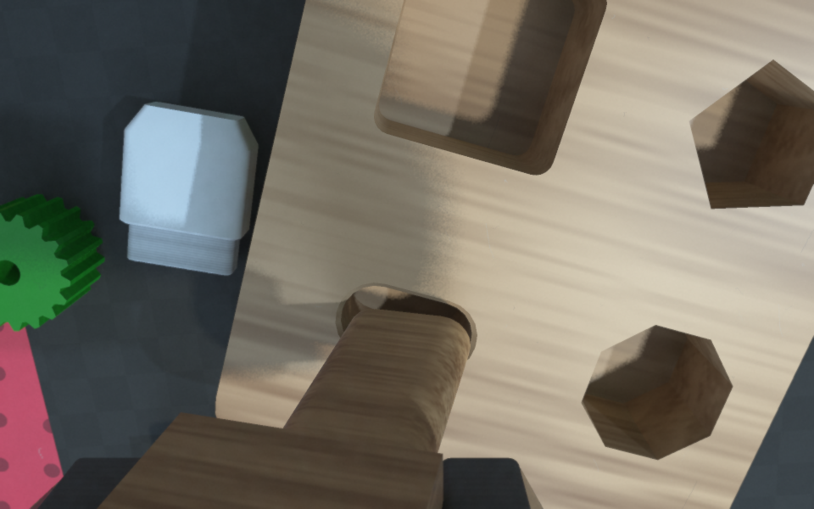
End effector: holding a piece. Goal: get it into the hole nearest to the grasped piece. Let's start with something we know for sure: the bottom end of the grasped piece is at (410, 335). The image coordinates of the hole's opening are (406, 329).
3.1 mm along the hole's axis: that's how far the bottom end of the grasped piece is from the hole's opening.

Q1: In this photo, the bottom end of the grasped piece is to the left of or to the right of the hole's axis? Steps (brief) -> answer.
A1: Tip at (410, 335), hole at (406, 329)
Gap along the axis ≈ 3.1 mm
Pushed straight in, it lands at (410, 329)
Its miss has a component of 3.5 px to the right
Scale that way ≈ 4.97 px/mm
Offset = 3.5 / 4.97 = 0.7 mm
=> right

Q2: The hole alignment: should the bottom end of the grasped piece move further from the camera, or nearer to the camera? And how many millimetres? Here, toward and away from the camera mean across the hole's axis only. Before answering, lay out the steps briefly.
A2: Tip at (410, 335), hole at (406, 329)
Gap along the axis ≈ 3.1 mm
Pushed straight in, it lands at (410, 329)
Its miss has a component of 0.4 px further from the camera
Scale that way ≈ 4.61 px/mm
Offset = 0.4 / 4.61 = 0.1 mm
=> nearer, 0.1 mm

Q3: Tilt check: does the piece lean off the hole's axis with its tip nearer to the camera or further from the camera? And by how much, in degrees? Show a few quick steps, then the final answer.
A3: Tip at (410, 335)
30 mm back along its center line: (364, 432)
If it were straight, that would be at (411, 412)
The difference has a component of 24.0 px further from the camera
At about 5.64 px/mm, that's 24.0 / 5.64 = 4.3 mm
Its rear end leans asin(4.3 / 30) = 8° that way, so its tip points nearer to the camera
=> nearer, 8°

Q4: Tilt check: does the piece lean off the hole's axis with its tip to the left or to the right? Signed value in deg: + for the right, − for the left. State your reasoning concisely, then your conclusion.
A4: Tip at (410, 335)
30 mm back along its center line: (364, 432)
If it were straight, that would be at (411, 412)
The difference has a component of 47.2 px to the left
At about 6.34 px/mm, that's 47.2 / 6.34 = 7.4 mm
Its rear end leans asin(7.4 / 30) = 14° that way, so its tip points to the right
=> 14

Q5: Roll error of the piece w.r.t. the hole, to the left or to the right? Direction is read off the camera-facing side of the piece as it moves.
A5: left

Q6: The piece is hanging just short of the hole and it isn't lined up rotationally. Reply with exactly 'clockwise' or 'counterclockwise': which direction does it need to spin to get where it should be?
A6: clockwise

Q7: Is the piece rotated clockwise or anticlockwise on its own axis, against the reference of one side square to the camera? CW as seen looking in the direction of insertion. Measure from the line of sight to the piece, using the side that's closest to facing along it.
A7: anticlockwise
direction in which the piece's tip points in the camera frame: [0.25, -0.41, 0.88]
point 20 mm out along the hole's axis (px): (406, 374)
